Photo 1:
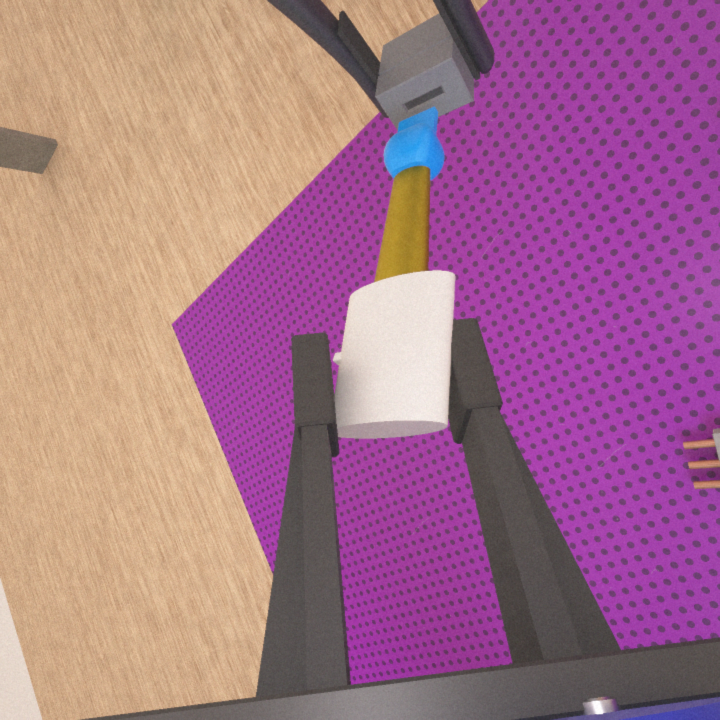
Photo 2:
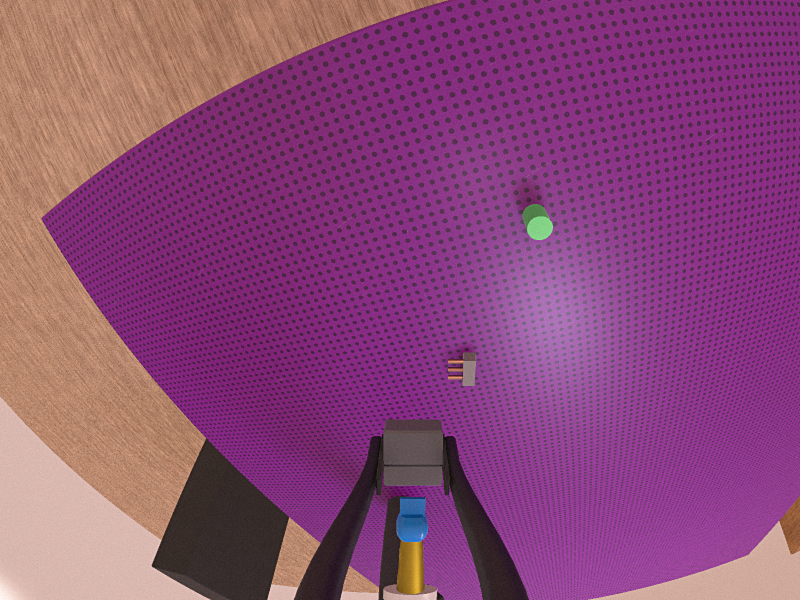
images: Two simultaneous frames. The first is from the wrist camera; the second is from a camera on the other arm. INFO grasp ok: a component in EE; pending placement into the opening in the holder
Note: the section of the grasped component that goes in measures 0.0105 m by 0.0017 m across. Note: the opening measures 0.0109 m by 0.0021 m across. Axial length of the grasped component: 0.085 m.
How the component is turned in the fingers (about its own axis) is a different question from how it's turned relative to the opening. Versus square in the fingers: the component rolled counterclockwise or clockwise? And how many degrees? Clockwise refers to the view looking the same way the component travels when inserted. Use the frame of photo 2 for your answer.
Counterclockwise, 32 deg
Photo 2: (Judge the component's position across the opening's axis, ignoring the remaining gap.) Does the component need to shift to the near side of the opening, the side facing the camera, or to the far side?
far
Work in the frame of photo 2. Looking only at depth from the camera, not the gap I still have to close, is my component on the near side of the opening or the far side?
It's on the near side.
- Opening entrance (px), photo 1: [423, 99]
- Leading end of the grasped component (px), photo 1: [418, 116]
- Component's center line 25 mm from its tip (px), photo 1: [410, 188]
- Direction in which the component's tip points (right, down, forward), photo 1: [0.12, -0.89, 0.44]
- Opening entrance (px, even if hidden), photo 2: [412, 477]
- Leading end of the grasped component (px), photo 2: [412, 498]
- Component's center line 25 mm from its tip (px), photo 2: [411, 544]
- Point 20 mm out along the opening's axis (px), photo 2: [412, 517]
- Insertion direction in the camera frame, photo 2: [0.00, -1.00, -0.08]
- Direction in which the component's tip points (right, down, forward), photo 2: [0.01, -1.00, -0.08]
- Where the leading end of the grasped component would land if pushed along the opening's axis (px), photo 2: [412, 480]
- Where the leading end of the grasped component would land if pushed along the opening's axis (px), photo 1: [420, 94]
